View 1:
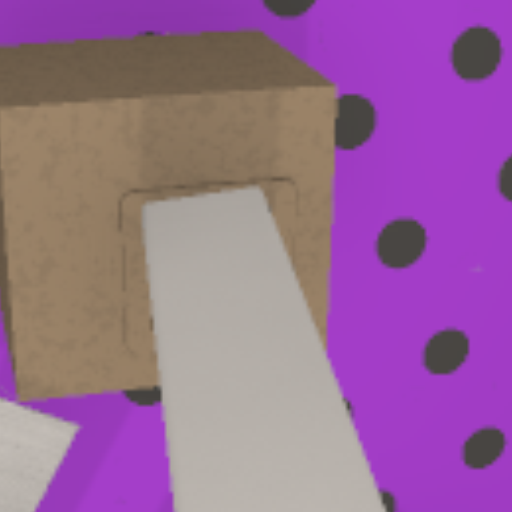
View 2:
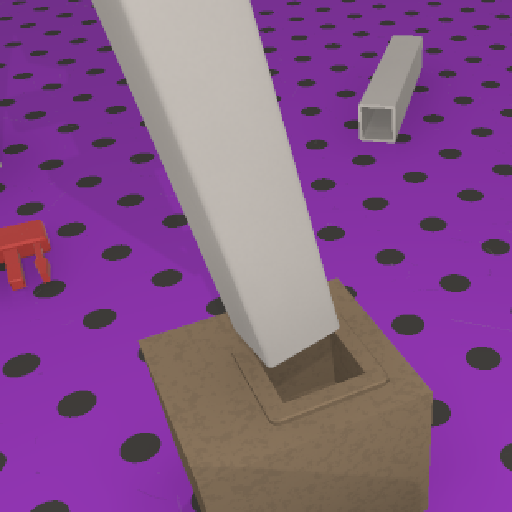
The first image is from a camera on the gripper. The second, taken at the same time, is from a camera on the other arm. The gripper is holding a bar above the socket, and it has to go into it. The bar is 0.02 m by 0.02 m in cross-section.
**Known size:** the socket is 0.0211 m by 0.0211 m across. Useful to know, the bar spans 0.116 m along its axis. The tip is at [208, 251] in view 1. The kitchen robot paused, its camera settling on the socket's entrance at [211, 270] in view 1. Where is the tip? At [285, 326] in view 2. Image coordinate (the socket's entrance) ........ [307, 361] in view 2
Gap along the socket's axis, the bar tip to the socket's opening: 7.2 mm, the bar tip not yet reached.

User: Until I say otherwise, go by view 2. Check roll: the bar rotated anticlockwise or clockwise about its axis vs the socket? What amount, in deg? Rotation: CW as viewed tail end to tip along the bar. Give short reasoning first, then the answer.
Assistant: Across its tip, its midline runs from [250, 347] to [320, 307]
Matched to the socket, that would run from [248, 344] to [322, 309]
So it's rolled about 7° anticlockwise
So: 7° anticlockwise

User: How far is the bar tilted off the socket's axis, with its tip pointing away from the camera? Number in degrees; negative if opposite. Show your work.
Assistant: If it were straight, the bar would be seen about 52° from end-on
It's seen about 50° from end-on
Its tail end leans 52 - 50 = 2° nearer to the camera, so its tip points further from the camera
So: 2

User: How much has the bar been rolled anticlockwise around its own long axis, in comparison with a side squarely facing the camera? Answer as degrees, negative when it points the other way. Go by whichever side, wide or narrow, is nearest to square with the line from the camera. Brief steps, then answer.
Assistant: Across its tip, its midline runs from [250, 347] to [320, 307]
Square to the camera, that would run from [246, 340] to [324, 313]
So it's rolled about 17° anticlockwise
So: 17

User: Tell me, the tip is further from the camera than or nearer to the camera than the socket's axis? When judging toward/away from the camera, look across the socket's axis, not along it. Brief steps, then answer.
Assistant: View 2: tip at [285, 326], socket at [307, 361]
View 1: tip at [208, 251], socket at [211, 270]
Let g be the gap along the axis, d the offset away from view 2's camera, and s the offset to the right in view 2
s ≈ -4.1 mm
In view 2 it looks 9.1 mm out along the axis: 0.75 g + 0.66 d + 0.01 s = 9.1
In view 1 it looks -2.8 mm out along the axis: 0.46 g - 0.62 d + 0.64 s = -2.8
Solving: g = 7.2 mm, d = 5.6 mm
So: Further

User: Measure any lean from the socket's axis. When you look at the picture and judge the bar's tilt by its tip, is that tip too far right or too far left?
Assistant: The tip is too far right.

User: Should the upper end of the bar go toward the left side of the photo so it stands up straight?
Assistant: No

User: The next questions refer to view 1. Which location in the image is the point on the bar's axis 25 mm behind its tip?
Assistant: [224, 318]

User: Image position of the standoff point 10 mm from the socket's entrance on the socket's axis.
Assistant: [226, 293]

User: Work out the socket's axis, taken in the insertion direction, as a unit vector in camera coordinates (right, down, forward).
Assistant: [-0.19, -0.40, 0.89]

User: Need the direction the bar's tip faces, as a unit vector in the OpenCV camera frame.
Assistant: [-0.04, -0.42, 0.91]

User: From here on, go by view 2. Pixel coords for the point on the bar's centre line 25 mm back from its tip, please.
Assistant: [256, 243]

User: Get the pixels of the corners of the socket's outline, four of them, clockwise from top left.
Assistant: [252, 350], [329, 324], [365, 373], [283, 403]

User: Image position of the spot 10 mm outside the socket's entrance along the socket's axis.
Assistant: [303, 330]

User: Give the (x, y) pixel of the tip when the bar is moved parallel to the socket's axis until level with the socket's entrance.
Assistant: [289, 349]

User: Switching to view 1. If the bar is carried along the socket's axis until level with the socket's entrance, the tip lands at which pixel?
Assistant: [198, 235]
